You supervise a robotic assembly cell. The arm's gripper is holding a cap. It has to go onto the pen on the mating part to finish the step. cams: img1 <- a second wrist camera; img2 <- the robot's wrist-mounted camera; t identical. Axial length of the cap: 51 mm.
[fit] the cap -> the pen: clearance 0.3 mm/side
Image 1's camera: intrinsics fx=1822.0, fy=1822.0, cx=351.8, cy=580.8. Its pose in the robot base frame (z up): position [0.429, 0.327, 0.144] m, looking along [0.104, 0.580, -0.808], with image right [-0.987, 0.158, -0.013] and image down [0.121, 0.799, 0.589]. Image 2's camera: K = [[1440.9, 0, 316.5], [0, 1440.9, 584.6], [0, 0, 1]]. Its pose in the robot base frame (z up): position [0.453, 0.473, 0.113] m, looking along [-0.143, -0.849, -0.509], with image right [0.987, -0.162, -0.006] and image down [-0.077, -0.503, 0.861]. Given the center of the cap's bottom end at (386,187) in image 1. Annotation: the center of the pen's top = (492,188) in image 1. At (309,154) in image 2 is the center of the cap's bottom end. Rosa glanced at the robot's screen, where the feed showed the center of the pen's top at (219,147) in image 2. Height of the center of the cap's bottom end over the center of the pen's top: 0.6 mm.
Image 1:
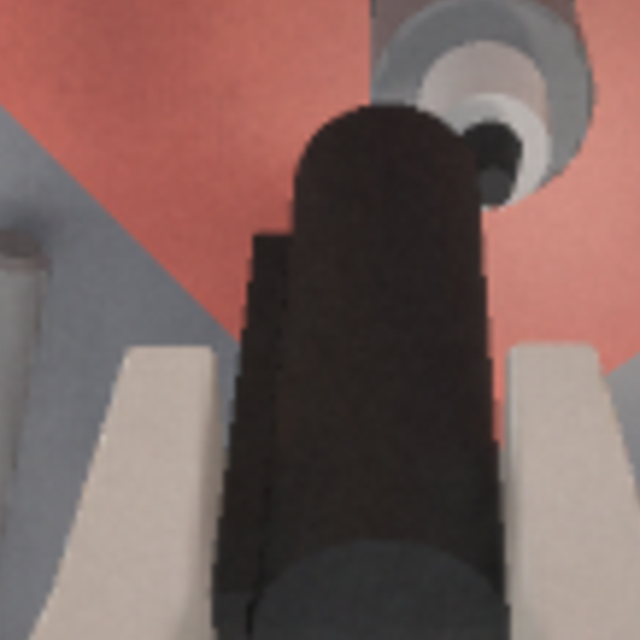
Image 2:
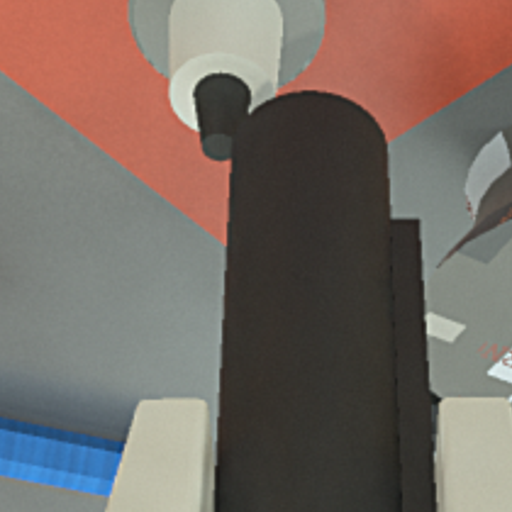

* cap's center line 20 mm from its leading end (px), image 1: (384,329)
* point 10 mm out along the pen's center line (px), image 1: (499,246)
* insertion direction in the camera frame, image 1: [0.01, -0.59, 0.81]
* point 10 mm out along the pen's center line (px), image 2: (214,230)
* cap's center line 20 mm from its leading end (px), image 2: (309,316)
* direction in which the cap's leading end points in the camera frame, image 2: [0.00, -0.83, 0.56]
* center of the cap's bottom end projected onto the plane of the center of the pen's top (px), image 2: (309,150)
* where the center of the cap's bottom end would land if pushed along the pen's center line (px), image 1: (386,184)
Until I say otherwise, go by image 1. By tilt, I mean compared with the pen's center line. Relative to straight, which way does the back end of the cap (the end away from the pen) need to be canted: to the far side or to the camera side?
Camera side
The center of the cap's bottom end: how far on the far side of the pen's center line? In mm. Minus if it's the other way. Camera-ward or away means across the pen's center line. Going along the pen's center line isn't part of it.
-0.9
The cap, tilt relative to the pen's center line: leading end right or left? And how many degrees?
1° right
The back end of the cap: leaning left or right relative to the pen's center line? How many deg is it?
1° left
